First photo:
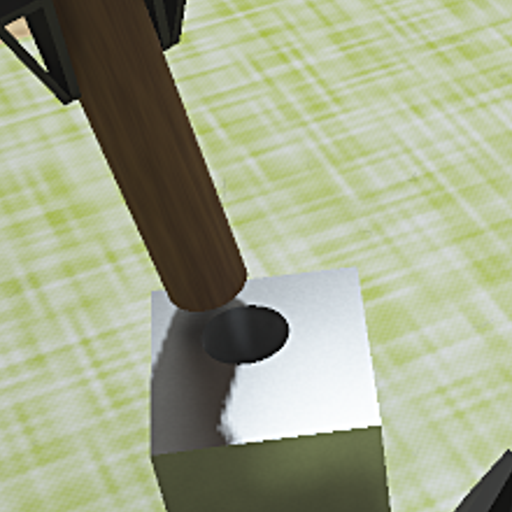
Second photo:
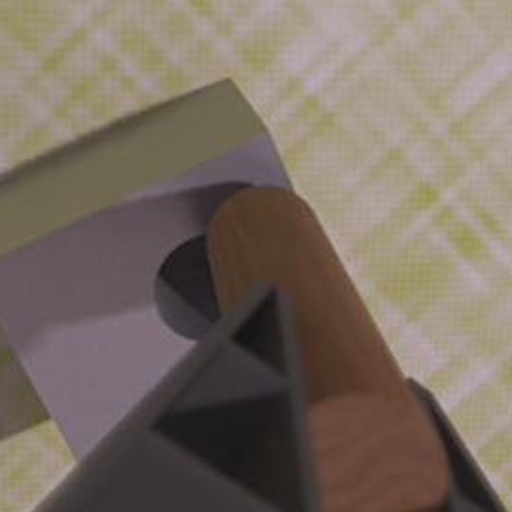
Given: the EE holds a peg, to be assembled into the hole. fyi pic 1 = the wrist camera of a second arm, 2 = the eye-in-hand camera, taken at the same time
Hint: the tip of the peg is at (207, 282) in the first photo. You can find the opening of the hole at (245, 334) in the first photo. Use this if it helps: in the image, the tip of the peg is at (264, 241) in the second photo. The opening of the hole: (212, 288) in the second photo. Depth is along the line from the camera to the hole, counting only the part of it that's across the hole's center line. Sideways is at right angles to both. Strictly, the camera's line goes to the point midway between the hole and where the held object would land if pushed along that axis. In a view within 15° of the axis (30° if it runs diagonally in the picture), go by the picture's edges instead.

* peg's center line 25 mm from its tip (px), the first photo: (163, 178)
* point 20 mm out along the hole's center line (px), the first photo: (227, 248)
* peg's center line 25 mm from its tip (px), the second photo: (287, 301)
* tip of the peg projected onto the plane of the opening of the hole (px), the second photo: (255, 225)
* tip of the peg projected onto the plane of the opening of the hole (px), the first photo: (212, 306)
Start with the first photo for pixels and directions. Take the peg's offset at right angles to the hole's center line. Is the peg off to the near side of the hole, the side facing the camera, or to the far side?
far
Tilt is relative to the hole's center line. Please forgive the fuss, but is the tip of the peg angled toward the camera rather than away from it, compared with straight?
No
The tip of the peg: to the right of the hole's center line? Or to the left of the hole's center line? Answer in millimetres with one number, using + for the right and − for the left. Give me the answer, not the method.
-4.7
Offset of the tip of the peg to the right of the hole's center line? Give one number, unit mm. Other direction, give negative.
-4.7
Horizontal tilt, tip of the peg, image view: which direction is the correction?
Left
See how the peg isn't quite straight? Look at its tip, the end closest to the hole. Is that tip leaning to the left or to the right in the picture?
Right
